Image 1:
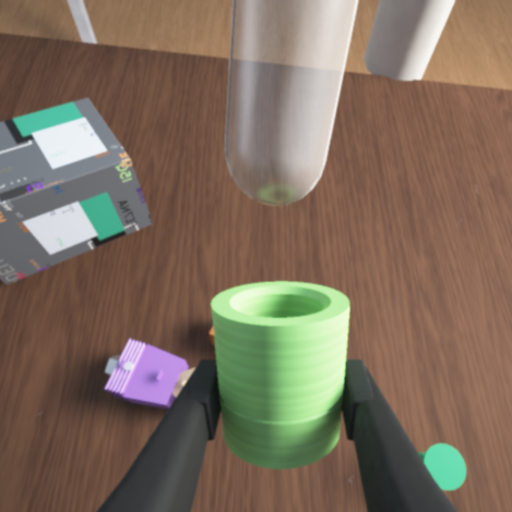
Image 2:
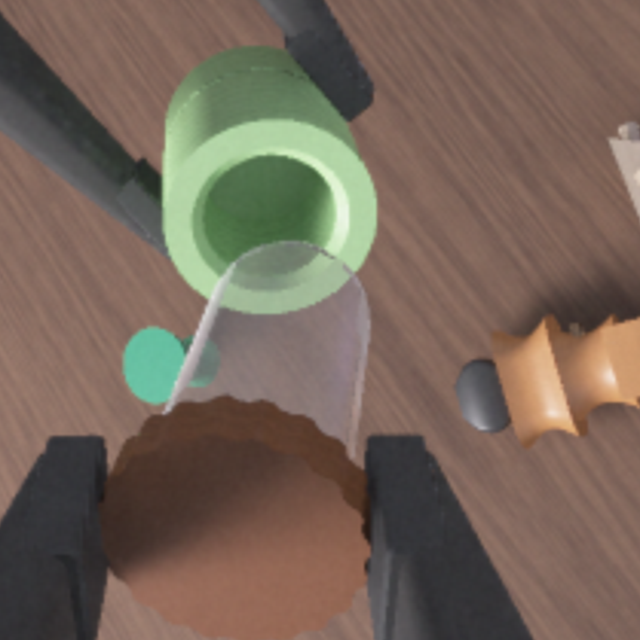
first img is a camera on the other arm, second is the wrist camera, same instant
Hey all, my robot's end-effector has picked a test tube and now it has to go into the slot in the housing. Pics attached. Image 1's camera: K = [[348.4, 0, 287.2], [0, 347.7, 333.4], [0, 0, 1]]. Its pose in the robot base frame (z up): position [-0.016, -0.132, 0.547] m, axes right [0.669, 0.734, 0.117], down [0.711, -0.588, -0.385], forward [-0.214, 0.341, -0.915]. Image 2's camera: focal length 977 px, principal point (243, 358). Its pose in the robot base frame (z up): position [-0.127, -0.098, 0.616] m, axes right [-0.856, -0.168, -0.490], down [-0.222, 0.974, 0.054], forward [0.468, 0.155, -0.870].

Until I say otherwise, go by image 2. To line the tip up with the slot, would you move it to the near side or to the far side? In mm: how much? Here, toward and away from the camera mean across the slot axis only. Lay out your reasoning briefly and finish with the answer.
Image 2: tip at (298, 284), slot at (270, 222)
Image 1: tip at (269, 203), slot at (280, 299)
Let g be the gap along the axis, d the offset away from image 2's camera, and s the offset to the right in image 2
s ≈ 2.4 mm
In image 2 it looks 10.1 mm out along the axis: 0.44 g + 0.9 d - 0.01 s = 10.1
In image 1 it looks 24.1 mm out along the axis: 0.95 g + 0.27 d + 0.16 s = 24.1
Solving: g = 25.3 mm, d = -1.1 mm
=> 1.1 mm to the far side
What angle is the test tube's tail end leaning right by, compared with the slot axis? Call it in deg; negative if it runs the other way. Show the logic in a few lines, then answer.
Tip at (298, 284)
50 mm back along its center line: (244, 491)
If it were straight, that would be at (346, 501)
The difference has a component of 97.9 px left
At about 8.88 px/mm, that's 97.9 / 8.88 = 11.0 mm
Its tail end leans asin(11.0 / 50) = 13° that way, so its tip points right
=> -13
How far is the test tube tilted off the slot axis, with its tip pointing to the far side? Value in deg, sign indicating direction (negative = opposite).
4
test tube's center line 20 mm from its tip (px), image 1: (281, 109)
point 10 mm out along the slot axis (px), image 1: (280, 264)
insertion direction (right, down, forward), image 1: [0.00, 0.91, 0.40]
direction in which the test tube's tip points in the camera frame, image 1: [-0.16, 0.82, 0.54]
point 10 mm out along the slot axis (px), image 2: (275, 248)
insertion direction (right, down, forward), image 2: [-0.06, -0.55, 0.83]
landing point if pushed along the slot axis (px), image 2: (282, 214)
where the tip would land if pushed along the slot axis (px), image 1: (271, 299)
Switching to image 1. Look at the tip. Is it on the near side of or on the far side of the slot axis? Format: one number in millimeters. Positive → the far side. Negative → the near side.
0.2
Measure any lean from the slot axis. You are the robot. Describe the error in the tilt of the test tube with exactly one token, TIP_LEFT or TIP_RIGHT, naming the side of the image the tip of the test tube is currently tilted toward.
TIP_LEFT
